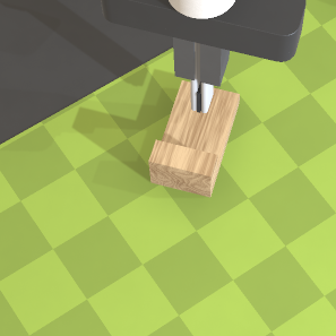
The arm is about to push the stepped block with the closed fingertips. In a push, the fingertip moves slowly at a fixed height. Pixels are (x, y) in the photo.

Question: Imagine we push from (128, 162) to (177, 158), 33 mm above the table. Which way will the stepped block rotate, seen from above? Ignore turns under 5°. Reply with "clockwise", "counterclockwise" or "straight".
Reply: counterclockwise
